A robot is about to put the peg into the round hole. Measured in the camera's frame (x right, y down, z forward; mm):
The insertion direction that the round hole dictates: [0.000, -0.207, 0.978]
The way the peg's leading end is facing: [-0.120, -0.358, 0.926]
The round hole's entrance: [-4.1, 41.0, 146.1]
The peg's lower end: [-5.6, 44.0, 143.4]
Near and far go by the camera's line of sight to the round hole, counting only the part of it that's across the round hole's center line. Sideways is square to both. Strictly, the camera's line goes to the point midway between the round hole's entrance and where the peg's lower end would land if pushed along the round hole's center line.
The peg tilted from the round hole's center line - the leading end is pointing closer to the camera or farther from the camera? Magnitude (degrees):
9 degrees closer
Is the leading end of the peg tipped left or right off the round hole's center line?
Left
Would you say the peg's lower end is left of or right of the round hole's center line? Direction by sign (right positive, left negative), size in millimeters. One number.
-1
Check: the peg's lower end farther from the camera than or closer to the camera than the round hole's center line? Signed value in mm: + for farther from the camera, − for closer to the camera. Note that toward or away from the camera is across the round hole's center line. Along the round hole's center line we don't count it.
+2
